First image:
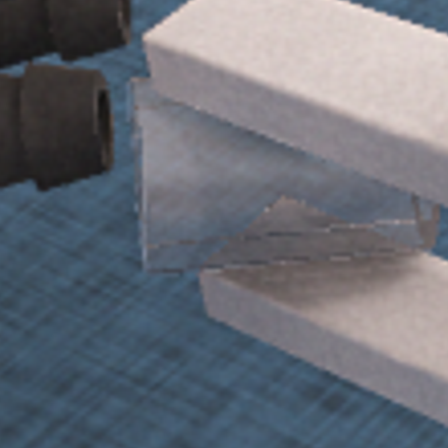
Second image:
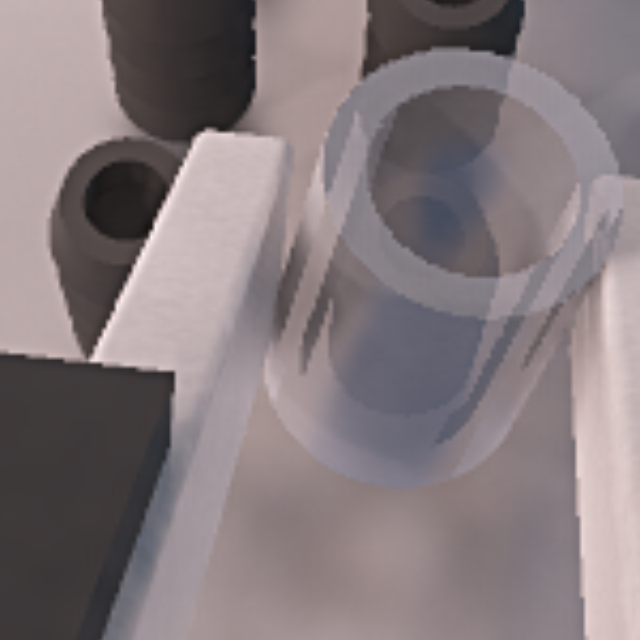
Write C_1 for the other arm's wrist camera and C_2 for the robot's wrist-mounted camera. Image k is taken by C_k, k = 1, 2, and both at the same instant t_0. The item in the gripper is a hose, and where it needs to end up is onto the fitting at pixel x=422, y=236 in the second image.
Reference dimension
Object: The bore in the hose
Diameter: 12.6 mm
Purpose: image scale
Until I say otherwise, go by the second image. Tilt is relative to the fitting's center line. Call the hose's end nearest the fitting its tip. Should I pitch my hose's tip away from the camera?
Yes.

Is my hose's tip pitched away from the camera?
No.

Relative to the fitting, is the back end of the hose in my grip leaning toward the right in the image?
Yes

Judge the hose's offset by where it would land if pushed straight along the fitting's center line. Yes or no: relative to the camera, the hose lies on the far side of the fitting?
No

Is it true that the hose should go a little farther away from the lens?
Yes
